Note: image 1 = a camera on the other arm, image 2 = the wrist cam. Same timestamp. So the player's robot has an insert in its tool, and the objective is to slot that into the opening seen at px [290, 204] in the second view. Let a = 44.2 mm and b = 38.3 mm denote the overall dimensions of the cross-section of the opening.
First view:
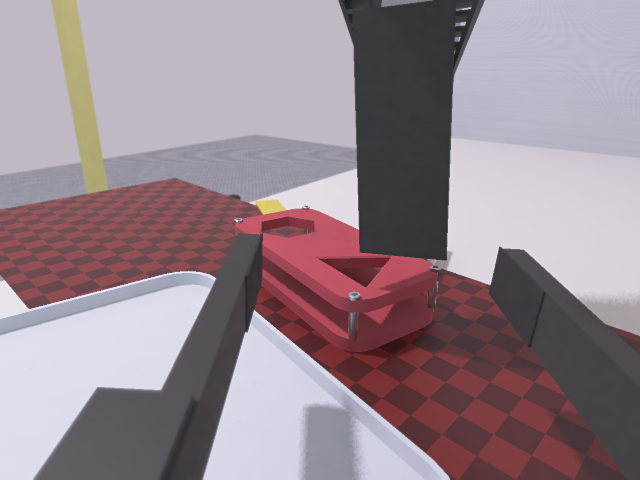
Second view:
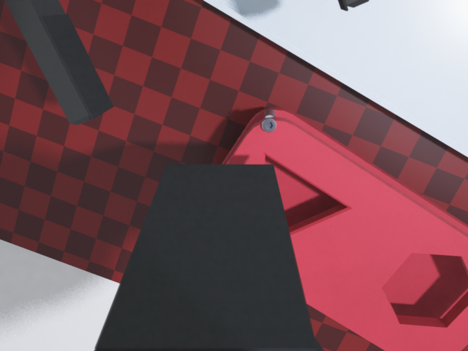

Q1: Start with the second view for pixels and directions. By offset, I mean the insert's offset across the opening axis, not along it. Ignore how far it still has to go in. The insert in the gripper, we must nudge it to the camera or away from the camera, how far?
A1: Away from the camera, 9.9 mm.
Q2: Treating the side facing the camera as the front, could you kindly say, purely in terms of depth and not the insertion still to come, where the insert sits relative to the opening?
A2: In front of it
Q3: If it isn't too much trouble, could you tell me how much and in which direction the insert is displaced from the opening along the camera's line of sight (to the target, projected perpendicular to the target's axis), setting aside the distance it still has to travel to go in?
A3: 9.9 mm toward the camera
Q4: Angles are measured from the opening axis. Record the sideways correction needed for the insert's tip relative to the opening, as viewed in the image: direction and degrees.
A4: Right, 5°
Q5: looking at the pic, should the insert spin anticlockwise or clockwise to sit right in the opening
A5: clockwise
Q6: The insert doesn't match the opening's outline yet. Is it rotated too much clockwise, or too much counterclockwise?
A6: It's rotated too much counterclockwise.
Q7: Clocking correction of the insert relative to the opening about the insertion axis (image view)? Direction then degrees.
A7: CW 32 deg
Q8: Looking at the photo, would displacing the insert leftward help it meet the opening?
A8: No
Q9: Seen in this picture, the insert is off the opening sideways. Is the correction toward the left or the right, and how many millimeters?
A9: Toward the right, 30.4 mm
